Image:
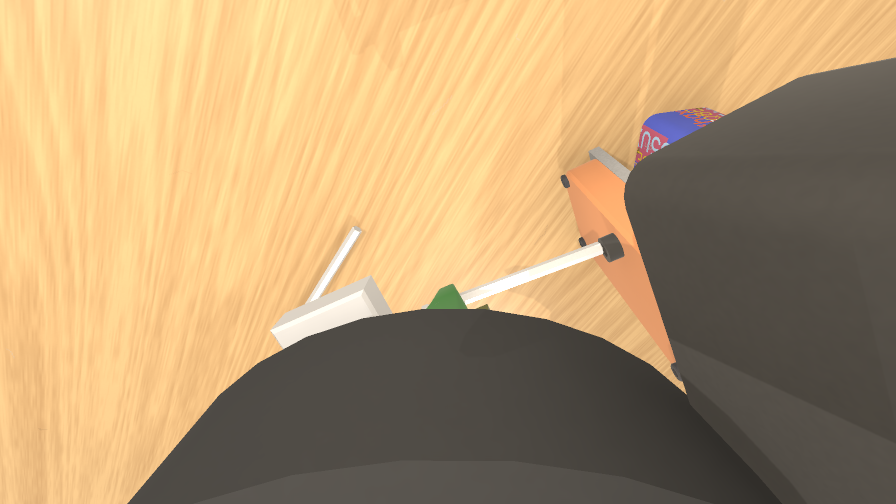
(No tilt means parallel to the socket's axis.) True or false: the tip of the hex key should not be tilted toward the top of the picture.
False
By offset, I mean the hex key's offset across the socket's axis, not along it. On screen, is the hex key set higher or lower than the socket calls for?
higher
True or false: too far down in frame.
False
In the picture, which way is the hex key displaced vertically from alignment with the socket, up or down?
Up
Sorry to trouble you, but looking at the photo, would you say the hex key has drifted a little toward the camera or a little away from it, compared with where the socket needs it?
toward
